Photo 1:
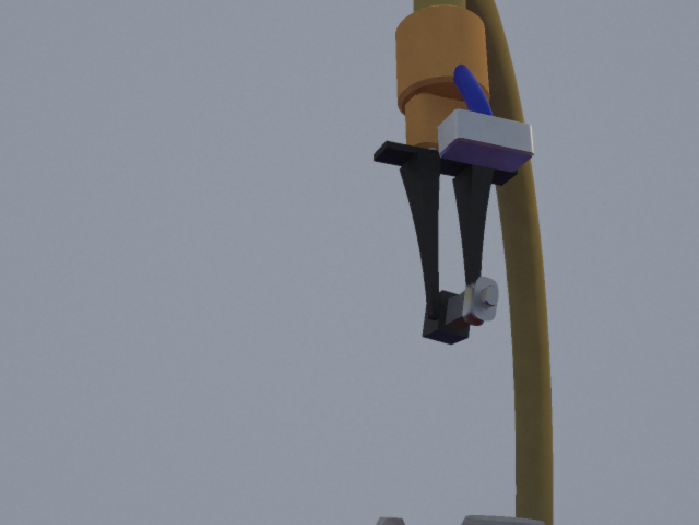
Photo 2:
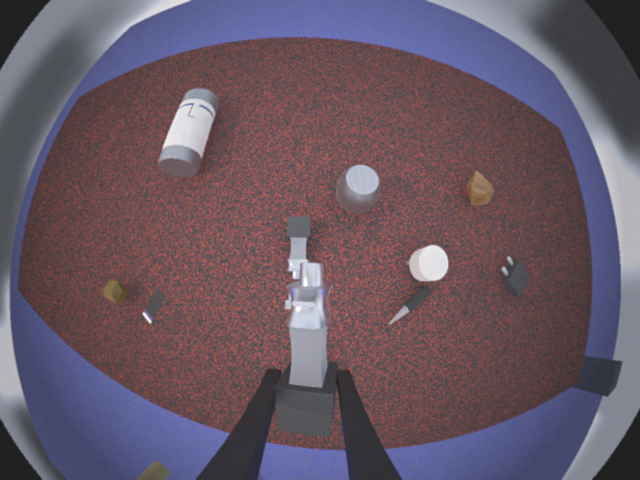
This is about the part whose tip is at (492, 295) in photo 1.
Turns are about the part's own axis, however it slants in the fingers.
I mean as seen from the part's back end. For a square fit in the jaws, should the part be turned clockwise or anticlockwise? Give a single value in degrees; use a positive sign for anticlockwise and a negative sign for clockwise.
-9
